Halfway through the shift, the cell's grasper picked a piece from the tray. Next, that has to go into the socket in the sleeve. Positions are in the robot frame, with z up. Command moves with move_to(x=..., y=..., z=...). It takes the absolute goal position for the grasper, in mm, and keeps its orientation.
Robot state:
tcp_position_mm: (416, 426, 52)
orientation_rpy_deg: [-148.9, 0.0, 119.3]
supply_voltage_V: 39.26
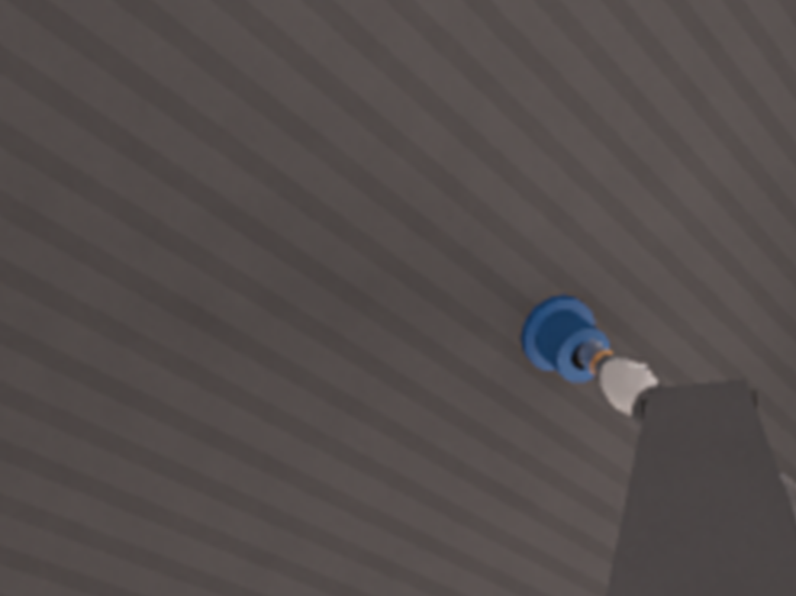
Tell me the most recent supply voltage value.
39.26 V

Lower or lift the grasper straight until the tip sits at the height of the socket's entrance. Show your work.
Now at (416, 426, 52)
Move by (0, 0, -2)
x: 416 + 0 = 416
y: 426 + 0 = 426
z: 52 - 2 = 50
=> move_to(x=416, y=426, z=50)

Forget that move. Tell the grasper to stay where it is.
move_to(x=416, y=426, z=52)
